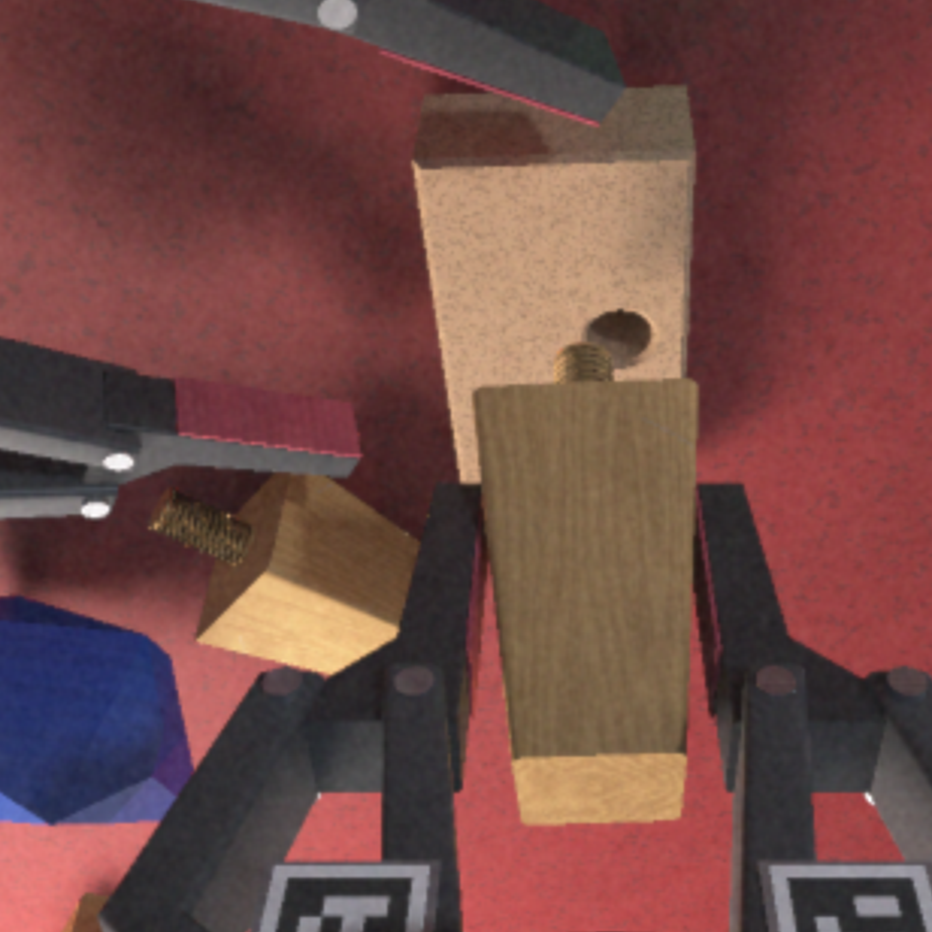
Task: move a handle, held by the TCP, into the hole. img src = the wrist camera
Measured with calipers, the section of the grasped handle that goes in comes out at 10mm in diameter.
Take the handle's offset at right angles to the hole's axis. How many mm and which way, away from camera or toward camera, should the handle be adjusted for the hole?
5.0 mm away from the camera.

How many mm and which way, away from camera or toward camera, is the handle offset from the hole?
5.0 mm toward the camera.

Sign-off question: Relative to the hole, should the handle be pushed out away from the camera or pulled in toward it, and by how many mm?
Out away from the camera, 5.0 mm

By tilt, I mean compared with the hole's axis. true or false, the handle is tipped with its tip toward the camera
true

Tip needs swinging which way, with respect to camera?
Away from the camera.

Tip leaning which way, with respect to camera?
Toward the camera.

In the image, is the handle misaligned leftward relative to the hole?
Yes
